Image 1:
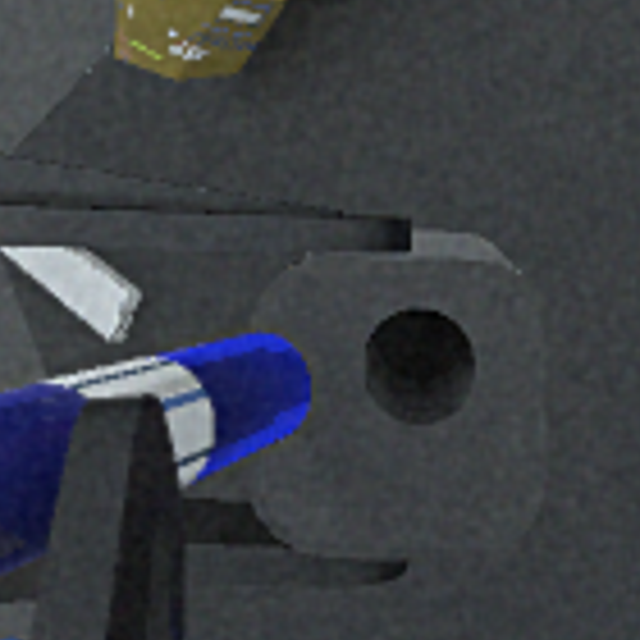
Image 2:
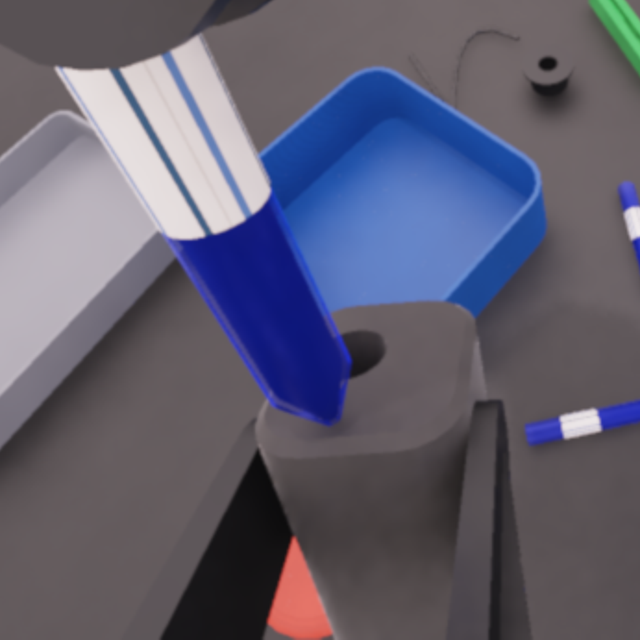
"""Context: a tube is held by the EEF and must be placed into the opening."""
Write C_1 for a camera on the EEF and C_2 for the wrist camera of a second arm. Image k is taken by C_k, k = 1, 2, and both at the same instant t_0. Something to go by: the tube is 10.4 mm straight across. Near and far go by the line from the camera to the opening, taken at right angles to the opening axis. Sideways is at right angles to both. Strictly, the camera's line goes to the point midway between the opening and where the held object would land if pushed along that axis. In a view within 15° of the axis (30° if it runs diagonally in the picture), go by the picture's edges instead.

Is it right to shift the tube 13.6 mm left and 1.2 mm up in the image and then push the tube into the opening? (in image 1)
No. That move goes the wrong way. Swing the tube's tail end 12 degrees right, pivoting on its tip. Shift the tube 13.6 mm right and 1.2 mm up in the image. Then push it straight in.
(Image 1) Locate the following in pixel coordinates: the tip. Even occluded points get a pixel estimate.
(288, 377)
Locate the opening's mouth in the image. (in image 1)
(419, 366)
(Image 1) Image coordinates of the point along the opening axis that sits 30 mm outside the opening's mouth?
(417, 412)
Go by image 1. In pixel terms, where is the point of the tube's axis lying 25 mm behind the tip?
(204, 407)
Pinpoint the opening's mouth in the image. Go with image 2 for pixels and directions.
(349, 354)
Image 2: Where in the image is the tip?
(331, 417)
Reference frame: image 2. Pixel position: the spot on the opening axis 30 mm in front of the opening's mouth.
(301, 180)
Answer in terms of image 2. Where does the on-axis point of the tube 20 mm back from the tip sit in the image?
(278, 319)
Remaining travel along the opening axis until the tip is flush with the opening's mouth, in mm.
0.6 mm
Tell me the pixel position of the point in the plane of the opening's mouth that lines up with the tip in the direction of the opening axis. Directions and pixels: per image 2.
(332, 420)
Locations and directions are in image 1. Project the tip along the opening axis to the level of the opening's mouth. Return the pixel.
(288, 376)
